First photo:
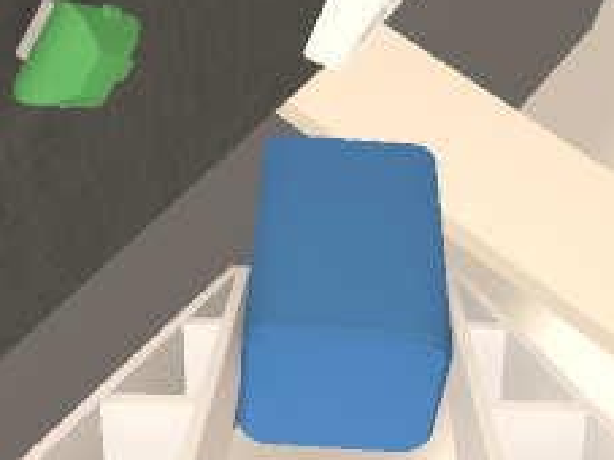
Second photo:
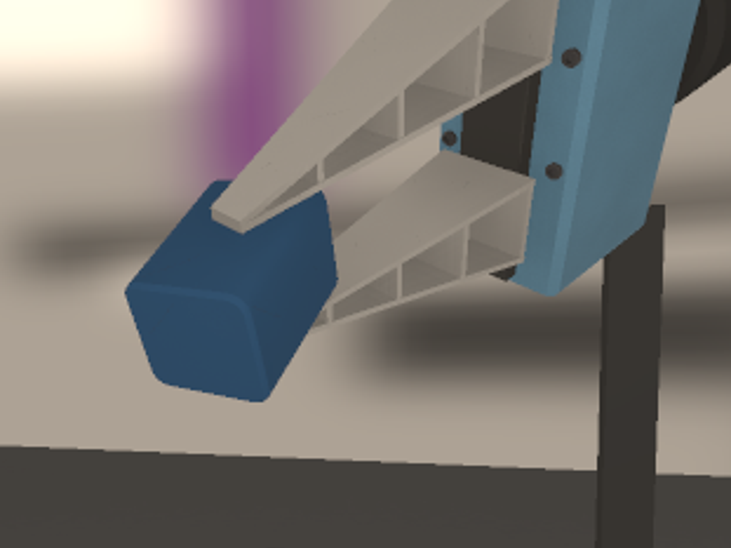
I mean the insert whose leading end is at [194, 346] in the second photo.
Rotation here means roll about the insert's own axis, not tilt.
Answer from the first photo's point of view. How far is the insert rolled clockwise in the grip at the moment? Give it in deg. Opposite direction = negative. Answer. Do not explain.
4.4
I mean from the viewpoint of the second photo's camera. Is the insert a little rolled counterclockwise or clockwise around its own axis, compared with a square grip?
Counterclockwise
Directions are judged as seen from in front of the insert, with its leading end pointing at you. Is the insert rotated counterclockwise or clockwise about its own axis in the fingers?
Counterclockwise
